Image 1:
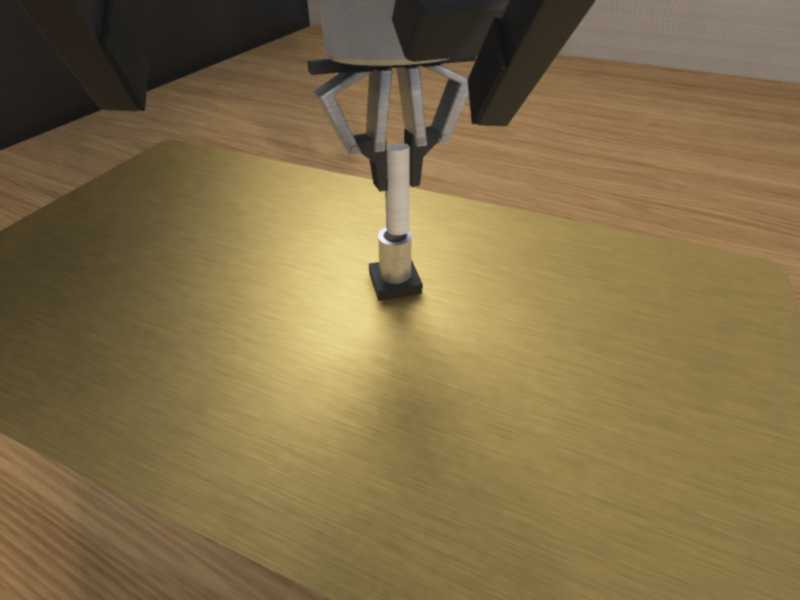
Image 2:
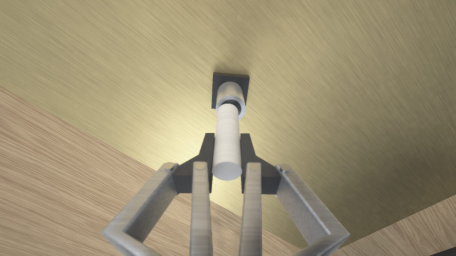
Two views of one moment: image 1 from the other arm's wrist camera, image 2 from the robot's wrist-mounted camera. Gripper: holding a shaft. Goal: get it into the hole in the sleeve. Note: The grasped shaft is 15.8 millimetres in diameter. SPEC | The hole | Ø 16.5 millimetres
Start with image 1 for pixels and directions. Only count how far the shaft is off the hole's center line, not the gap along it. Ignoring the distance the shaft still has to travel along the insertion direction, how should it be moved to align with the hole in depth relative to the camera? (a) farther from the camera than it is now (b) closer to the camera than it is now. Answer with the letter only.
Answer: b
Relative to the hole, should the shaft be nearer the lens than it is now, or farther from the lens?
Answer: Nearer
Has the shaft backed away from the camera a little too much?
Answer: Yes
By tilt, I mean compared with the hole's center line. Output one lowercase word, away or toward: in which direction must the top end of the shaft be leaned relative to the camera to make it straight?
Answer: toward
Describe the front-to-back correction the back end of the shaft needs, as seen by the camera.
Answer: Leaning toward the camera
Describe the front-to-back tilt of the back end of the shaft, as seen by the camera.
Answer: Leaning away from the camera
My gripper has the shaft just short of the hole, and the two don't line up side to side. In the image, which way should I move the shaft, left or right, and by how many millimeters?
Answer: Left, 1.8 mm
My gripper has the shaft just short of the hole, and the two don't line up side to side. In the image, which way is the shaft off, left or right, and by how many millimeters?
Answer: Right, 1.8 mm
